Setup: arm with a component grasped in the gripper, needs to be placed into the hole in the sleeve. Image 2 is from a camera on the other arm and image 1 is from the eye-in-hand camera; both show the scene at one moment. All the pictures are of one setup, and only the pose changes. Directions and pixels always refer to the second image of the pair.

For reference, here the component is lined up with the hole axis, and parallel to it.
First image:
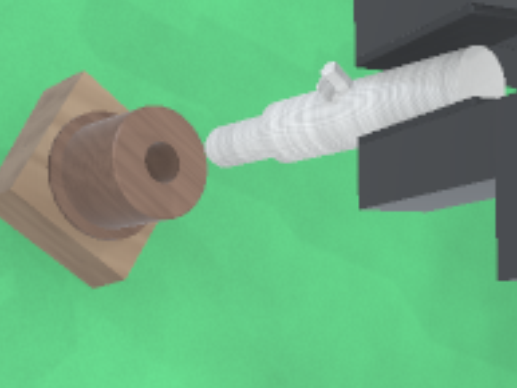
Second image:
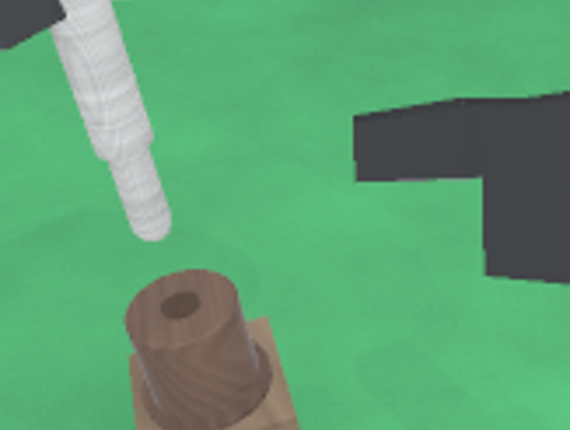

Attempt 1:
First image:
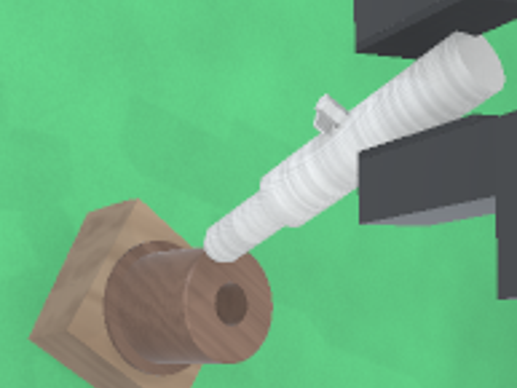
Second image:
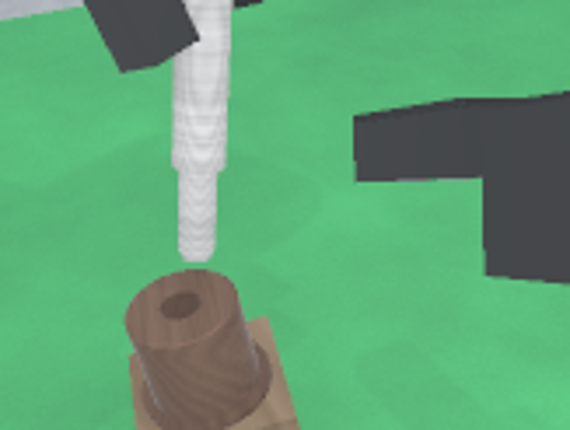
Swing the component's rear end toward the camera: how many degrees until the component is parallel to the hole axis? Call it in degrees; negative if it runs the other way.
11
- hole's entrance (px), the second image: [180, 305]
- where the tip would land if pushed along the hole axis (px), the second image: [199, 266]
